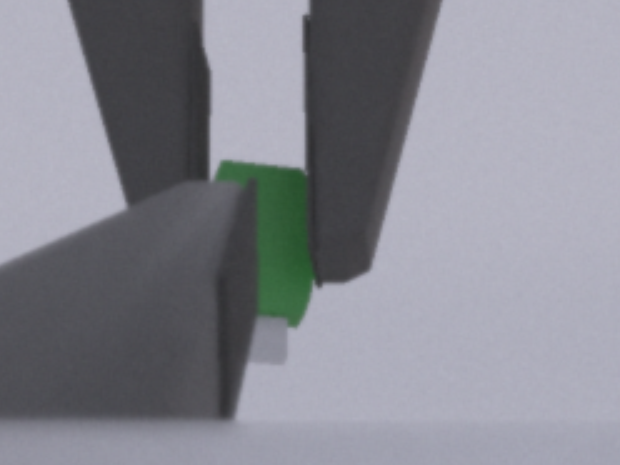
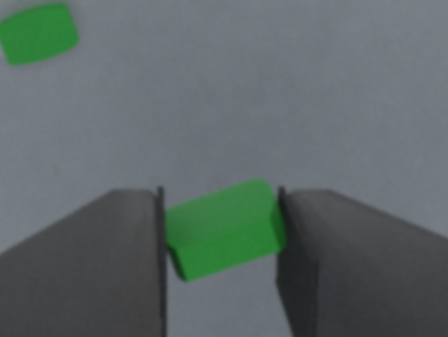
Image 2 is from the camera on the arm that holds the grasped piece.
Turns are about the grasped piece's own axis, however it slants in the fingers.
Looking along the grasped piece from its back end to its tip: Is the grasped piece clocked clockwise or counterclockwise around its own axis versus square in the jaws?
Counterclockwise

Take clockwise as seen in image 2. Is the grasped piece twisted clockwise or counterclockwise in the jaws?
Counterclockwise
